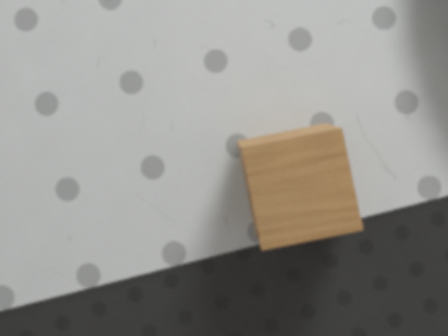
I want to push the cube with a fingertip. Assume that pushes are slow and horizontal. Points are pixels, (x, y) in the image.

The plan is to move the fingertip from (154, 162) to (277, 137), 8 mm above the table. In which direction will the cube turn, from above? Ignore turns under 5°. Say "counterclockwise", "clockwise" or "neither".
clockwise
